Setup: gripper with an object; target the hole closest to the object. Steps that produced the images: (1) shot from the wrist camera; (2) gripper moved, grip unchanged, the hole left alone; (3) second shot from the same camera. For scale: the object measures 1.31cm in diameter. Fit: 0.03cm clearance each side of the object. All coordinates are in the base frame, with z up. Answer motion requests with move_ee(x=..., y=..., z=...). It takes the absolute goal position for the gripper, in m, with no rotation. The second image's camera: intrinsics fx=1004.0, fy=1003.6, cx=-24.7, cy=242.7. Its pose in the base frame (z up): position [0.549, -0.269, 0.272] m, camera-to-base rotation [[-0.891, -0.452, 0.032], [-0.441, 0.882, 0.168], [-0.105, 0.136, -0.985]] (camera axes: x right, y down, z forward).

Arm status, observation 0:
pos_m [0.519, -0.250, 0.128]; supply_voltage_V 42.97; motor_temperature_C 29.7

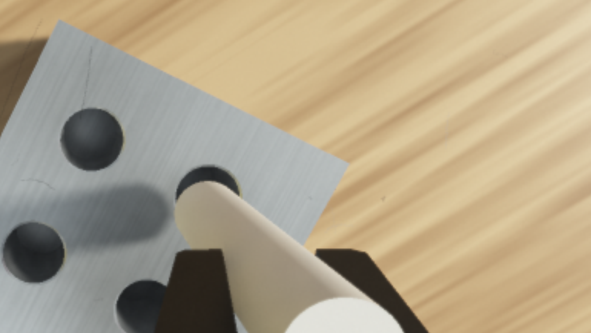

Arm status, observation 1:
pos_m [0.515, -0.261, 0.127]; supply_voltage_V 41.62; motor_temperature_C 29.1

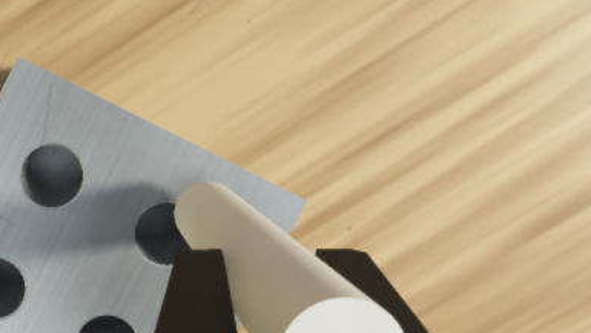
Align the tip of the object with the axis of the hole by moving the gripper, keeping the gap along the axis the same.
move_ee(x=0.518, y=-0.253, z=0.127)
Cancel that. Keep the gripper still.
move_ee(x=0.515, y=-0.261, z=0.127)
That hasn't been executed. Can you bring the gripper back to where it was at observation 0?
move_ee(x=0.519, y=-0.250, z=0.128)
